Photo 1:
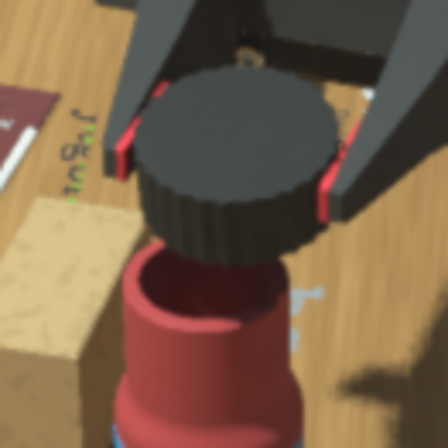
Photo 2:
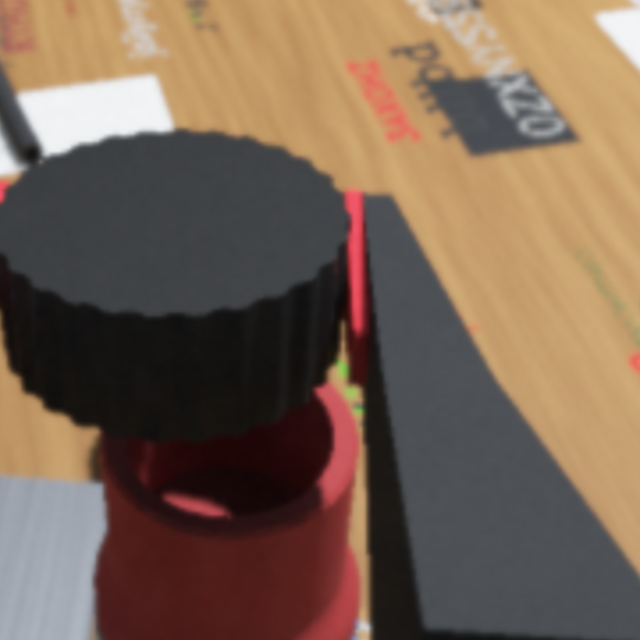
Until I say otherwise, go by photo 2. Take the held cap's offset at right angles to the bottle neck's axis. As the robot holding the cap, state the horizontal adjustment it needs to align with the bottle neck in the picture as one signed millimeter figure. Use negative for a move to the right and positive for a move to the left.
-5 mm

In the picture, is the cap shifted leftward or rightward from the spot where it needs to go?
It's shifted leftward.

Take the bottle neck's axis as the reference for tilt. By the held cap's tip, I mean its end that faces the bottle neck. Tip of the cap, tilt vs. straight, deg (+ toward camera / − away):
7.6°

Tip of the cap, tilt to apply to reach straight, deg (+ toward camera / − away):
-7.6°

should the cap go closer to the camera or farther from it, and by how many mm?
farther from the camera, 2 mm
